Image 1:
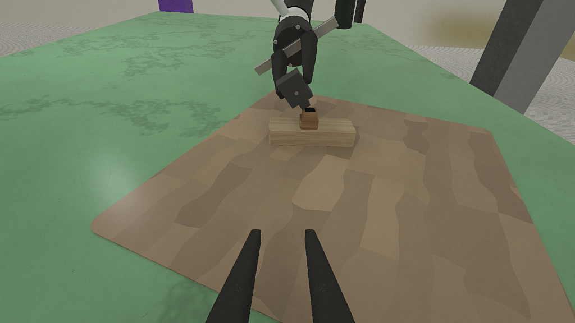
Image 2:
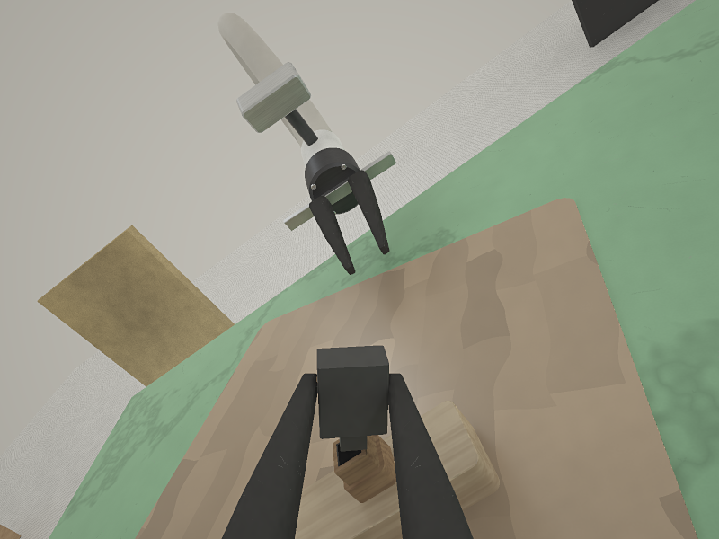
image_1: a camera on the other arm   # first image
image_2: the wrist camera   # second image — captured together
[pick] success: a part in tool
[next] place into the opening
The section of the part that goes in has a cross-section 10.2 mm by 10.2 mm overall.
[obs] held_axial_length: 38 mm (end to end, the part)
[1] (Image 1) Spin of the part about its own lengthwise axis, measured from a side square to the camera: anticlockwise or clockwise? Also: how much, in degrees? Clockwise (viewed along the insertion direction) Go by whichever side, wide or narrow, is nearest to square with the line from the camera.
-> Unclear from this view: probably between 23° clockwise and 26° anticlockwise. I'd look again from closer, or from another side.
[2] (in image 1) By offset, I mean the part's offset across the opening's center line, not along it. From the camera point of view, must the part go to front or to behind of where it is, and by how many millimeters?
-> To front, 1.4 mm
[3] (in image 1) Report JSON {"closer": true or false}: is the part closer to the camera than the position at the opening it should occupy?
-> {"closer": false}
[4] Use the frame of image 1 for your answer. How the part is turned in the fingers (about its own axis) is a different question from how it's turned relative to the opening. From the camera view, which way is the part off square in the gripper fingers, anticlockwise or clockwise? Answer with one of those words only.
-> anticlockwise
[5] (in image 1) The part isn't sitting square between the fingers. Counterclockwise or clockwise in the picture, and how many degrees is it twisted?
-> Counterclockwise, 6°
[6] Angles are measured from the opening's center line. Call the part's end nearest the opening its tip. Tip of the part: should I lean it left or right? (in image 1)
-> Left.
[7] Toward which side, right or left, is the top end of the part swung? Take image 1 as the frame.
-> left
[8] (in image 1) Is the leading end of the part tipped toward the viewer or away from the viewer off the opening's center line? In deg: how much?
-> away, 11°
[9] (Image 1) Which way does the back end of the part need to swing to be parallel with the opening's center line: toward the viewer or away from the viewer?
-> away
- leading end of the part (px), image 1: (305, 105)
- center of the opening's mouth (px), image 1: (309, 109)
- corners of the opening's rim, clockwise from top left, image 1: (304, 107), (314, 107), (315, 112), (305, 111)
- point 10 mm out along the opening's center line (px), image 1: (310, 100)
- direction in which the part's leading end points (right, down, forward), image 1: [0.54, 0.63, 0.56]
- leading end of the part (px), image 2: (352, 441)
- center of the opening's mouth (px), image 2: (348, 448)
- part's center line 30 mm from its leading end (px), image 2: (352, 375)
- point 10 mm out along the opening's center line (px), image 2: (333, 434)
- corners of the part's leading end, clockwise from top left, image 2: (339, 433), (363, 431), (366, 449), (340, 451)
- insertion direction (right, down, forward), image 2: [0.57, 0.72, 0.39]
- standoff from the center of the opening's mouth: 3.8 mm
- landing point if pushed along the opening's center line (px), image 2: (358, 446)
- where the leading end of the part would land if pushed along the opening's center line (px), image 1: (305, 108)
